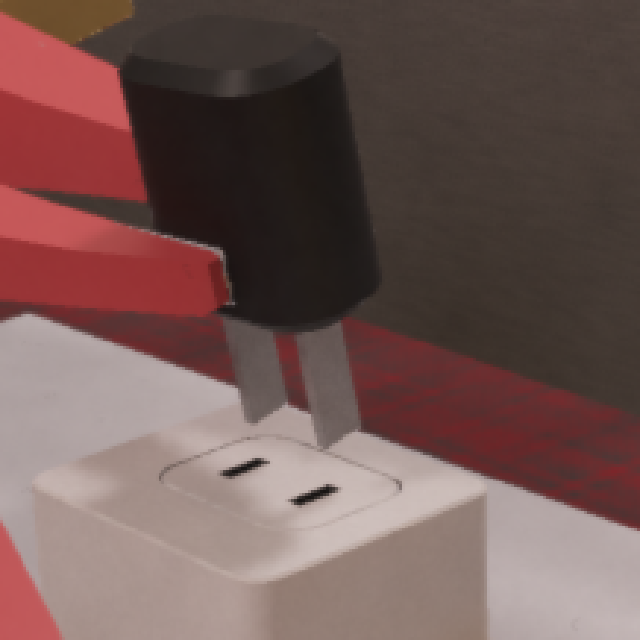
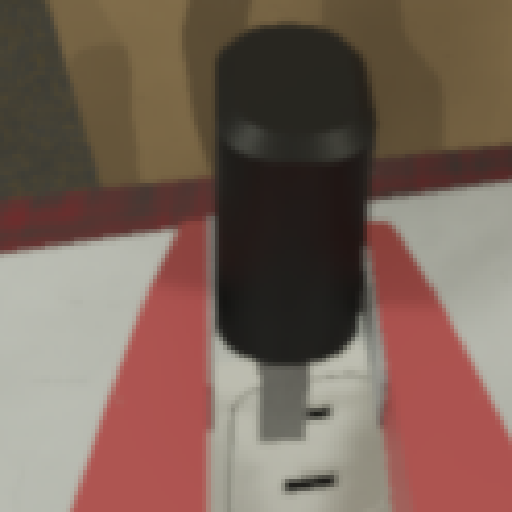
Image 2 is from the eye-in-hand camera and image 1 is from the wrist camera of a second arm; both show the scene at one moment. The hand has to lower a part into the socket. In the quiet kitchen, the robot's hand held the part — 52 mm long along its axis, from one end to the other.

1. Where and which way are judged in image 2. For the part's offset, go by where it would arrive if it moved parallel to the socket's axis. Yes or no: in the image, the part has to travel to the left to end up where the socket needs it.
No
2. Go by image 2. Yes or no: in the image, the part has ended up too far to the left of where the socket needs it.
Yes
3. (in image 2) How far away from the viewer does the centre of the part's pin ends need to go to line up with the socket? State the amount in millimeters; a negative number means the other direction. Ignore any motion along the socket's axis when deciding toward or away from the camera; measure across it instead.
-2.1
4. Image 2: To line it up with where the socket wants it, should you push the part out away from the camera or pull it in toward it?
Pull in
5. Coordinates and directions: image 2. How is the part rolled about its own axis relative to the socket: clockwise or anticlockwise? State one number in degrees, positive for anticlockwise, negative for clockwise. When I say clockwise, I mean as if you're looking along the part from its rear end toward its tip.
2
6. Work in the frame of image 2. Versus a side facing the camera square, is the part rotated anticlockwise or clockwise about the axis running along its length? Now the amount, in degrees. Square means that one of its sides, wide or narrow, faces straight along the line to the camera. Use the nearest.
anticlockwise, 4°
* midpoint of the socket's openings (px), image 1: (278, 481)
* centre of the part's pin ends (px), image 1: (302, 426)
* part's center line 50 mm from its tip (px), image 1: (226, 60)
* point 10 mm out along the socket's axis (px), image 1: (275, 407)
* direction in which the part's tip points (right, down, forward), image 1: [0.25, 0.89, 0.38]
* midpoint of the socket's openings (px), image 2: (308, 448)
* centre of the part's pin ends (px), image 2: (279, 405)
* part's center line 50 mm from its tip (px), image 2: (294, 93)
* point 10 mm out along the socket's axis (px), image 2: (297, 396)
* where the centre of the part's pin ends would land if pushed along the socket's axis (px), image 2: (287, 442)
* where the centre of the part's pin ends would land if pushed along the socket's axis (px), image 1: (304, 478)
